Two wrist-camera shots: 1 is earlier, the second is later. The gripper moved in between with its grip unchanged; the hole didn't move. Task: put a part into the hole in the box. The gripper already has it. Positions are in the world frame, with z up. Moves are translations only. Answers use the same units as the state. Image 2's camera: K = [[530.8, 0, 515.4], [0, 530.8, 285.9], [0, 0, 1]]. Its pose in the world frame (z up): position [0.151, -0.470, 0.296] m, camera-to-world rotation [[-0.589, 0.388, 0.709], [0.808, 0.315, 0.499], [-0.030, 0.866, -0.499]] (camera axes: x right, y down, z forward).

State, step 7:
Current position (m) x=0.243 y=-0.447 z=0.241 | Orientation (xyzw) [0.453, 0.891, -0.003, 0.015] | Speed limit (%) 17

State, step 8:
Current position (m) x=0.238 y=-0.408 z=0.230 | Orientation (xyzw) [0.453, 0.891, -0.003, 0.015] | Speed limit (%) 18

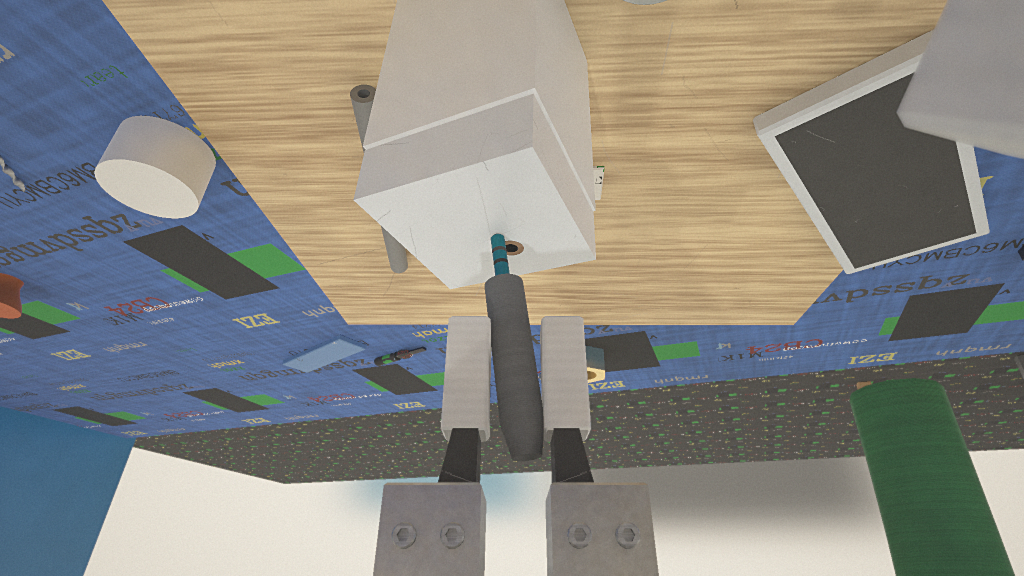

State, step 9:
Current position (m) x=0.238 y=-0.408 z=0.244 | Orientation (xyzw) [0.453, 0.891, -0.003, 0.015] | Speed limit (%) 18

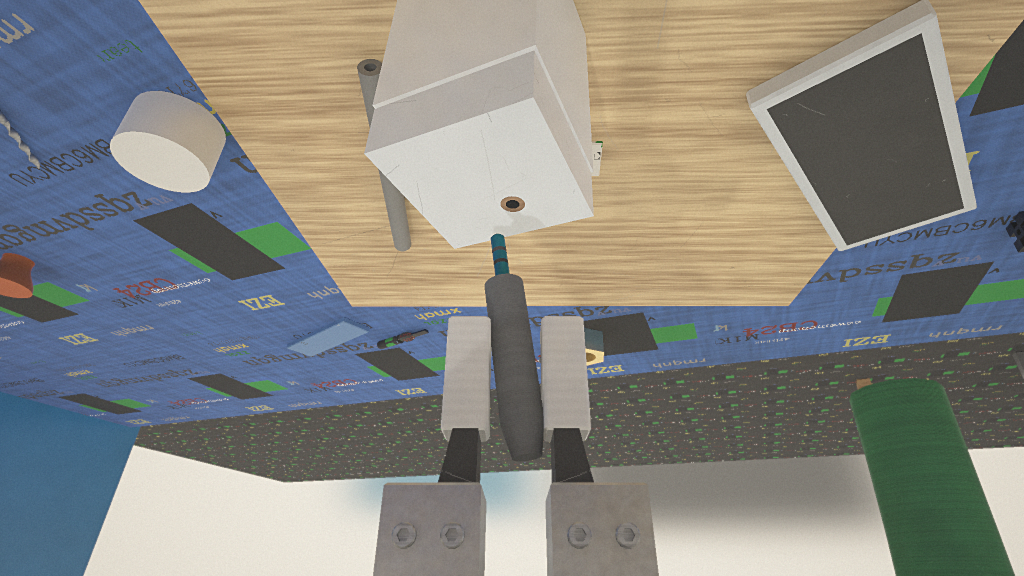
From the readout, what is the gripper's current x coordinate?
0.238
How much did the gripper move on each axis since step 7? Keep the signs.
x=-0.005 y=0.039 z=0.003
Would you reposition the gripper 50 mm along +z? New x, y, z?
x=0.238 y=-0.408 z=0.294
